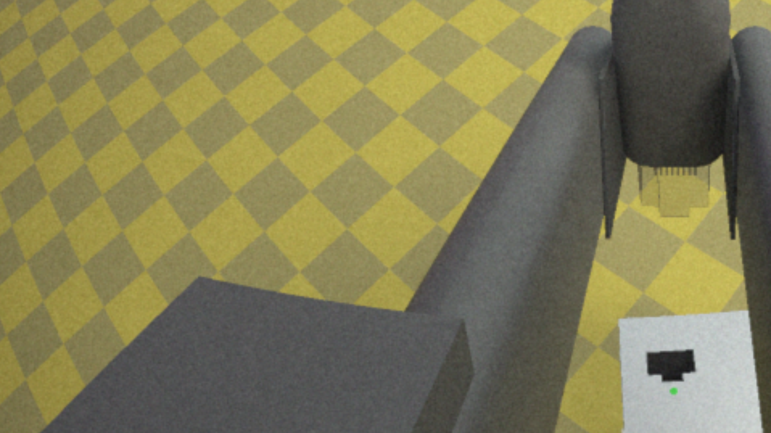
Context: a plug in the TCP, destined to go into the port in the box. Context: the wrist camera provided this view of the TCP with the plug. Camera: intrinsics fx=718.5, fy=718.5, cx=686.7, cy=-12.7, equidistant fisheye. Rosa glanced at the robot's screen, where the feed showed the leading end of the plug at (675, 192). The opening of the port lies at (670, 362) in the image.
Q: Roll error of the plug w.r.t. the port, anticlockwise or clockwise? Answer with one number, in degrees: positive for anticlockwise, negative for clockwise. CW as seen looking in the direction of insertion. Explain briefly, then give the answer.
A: Across its tip, its midline runs from (641, 191) to (708, 192)
Matched to the port, that would run from (641, 194) to (708, 189)
So it's rolled about 6° clockwise
Answer: -6
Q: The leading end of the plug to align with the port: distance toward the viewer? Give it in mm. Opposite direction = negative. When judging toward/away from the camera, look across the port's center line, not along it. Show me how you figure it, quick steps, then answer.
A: Tip at (675, 192), port at (670, 362)
Gap along the axis ≈ 70.8 mm
Pushed straight in, it lands at (671, 379)
Its miss has a component of 17.2 px toward the viewer
Scale that way ≈ 3.4 px/mm
Offset = 17.2 / 3.4 = 5.1 mm
Answer: -5.1
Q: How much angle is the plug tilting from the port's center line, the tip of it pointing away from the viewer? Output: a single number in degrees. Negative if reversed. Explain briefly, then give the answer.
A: If it were straight, the plug would be seen about 42° from end-on
It's seen about 36° from end-on
Its back end leans 42 - 36 = 6° toward the viewer, so its tip points away from the viewer
Answer: 6
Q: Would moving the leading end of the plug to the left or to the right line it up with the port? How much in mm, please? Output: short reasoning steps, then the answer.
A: Tip at (675, 192), port at (670, 362)
Gap along the axis ≈ 70.8 mm
Pushed straight in, it lands at (671, 379)
Its miss has a component of 0.5 px to the right
Scale that way ≈ 4.05 px/mm
Offset = 0.5 / 4.05 = 0.1 mm
Answer: 0.1 mm left
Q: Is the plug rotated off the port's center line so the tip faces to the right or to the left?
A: right
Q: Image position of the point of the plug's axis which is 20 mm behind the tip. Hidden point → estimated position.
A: (673, 115)
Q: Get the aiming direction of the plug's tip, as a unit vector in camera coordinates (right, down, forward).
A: [0.00, 0.79, 0.61]
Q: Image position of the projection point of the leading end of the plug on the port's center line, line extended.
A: (674, 171)
